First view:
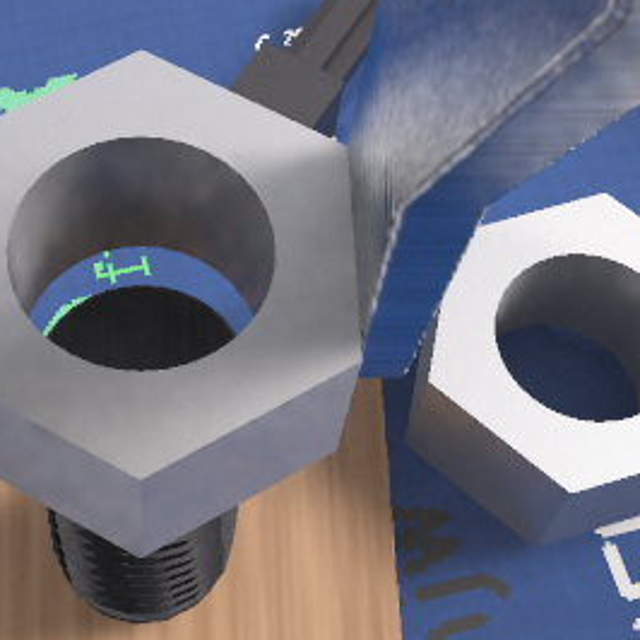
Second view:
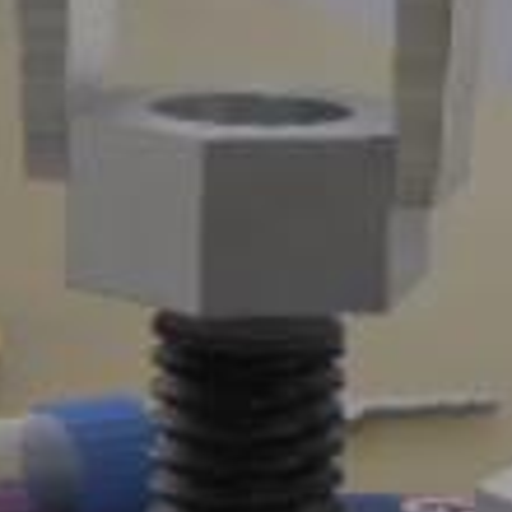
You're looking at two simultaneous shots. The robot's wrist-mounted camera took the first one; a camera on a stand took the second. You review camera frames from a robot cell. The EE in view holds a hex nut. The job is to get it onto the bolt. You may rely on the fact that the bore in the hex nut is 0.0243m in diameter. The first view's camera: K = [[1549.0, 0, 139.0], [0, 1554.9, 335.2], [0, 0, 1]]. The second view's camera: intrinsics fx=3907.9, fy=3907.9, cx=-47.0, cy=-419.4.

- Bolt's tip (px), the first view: [142, 379]
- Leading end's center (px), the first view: [141, 350]
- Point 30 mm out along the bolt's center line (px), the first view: [142, 230]
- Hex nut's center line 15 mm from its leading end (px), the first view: [141, 278]
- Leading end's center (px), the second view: [247, 281]
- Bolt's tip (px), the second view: [248, 319]
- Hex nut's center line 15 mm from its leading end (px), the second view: [250, 155]
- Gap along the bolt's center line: 4.7 mm
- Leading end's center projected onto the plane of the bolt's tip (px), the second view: [246, 321]
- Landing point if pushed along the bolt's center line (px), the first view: [141, 370]

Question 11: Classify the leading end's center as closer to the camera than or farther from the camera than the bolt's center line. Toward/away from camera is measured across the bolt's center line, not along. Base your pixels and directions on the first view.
Farther

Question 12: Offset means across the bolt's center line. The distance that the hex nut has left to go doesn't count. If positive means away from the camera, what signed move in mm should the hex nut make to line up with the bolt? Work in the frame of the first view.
-1.0 mm

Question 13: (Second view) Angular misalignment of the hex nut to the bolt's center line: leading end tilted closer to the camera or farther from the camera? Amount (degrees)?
0.0°
